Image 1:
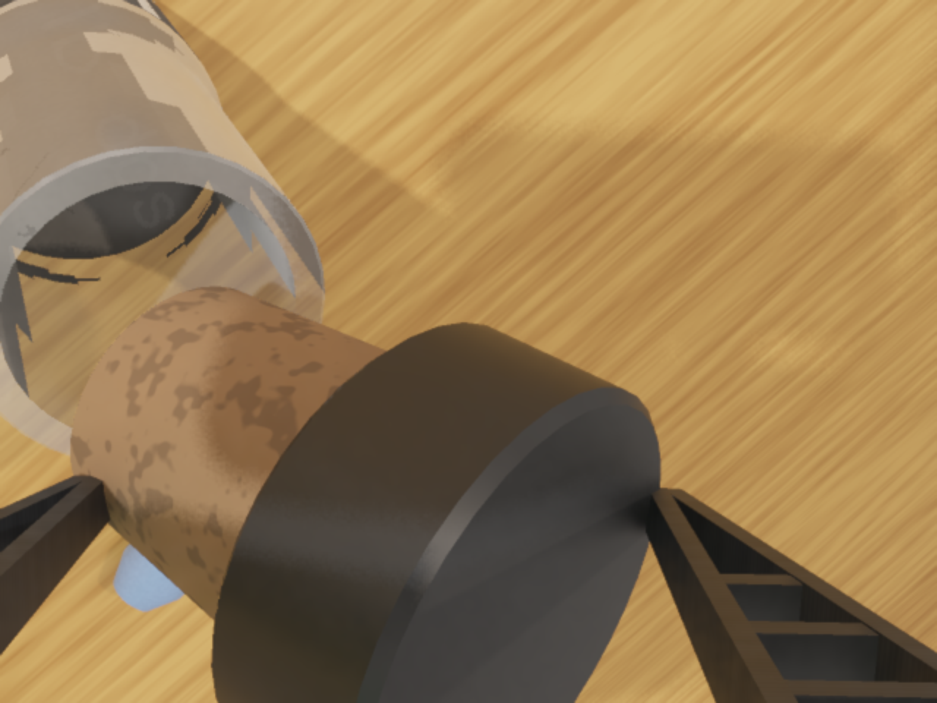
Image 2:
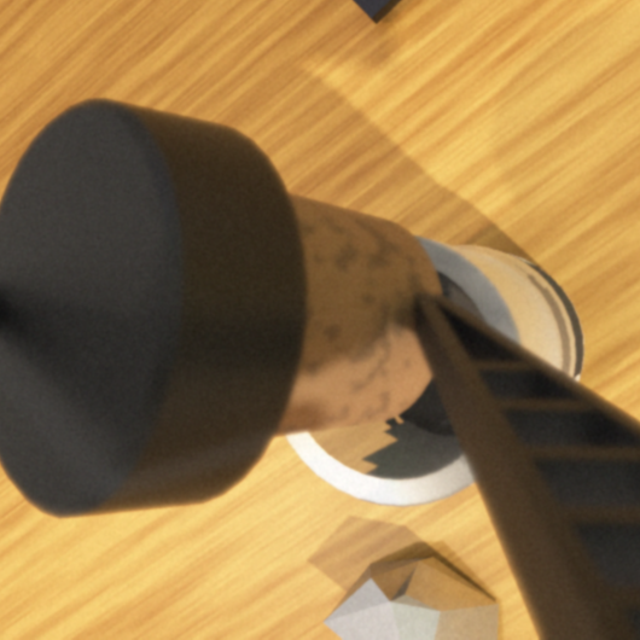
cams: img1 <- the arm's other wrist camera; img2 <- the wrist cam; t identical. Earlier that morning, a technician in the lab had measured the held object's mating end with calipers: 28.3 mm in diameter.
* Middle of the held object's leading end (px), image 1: (184, 408)
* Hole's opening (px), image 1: (155, 317)
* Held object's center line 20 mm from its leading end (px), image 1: (330, 499)
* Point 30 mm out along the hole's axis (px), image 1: (224, 490)
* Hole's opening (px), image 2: (387, 366)
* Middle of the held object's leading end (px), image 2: (364, 317)
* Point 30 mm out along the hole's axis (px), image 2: (306, 385)
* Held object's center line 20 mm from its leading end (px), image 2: (239, 310)
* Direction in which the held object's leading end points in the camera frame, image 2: [0.76, 0.15, 0.63]
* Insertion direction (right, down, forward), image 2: [0.38, 0.13, 0.91]
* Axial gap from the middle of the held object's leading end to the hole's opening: 7.4 mm
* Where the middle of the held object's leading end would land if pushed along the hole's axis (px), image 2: (381, 317)
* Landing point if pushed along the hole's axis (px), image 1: (170, 371)

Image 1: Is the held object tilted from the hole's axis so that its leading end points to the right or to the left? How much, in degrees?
26° left

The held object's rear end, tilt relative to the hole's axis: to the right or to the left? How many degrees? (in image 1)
26° right

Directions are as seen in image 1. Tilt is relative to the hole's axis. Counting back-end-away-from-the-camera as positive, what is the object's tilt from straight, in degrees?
9 degrees

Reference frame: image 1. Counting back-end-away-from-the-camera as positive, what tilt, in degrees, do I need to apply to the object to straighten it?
-9 degrees

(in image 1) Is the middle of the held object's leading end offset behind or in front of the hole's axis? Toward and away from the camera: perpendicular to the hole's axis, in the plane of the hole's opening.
Behind

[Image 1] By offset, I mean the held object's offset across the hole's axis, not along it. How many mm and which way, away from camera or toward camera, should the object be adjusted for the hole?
6.4 mm toward the camera.
